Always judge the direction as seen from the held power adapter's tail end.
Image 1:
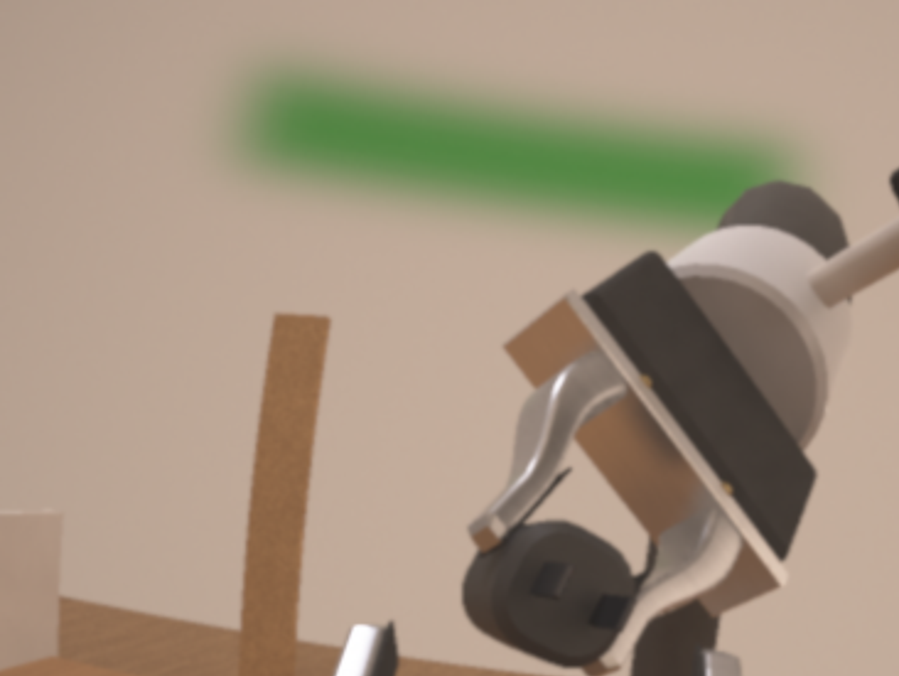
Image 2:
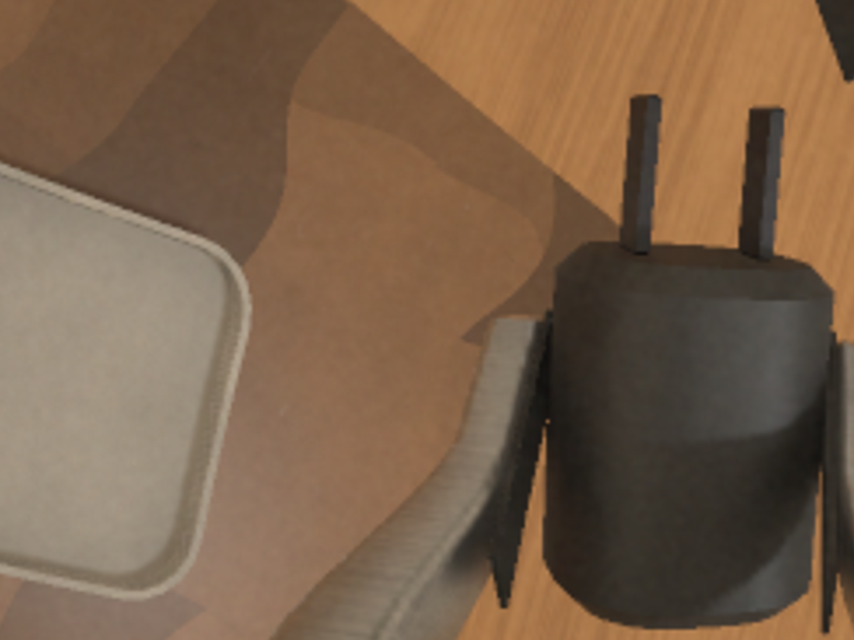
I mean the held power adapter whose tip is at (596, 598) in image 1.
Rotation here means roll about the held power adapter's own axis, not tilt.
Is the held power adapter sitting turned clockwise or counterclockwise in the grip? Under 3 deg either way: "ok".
clockwise
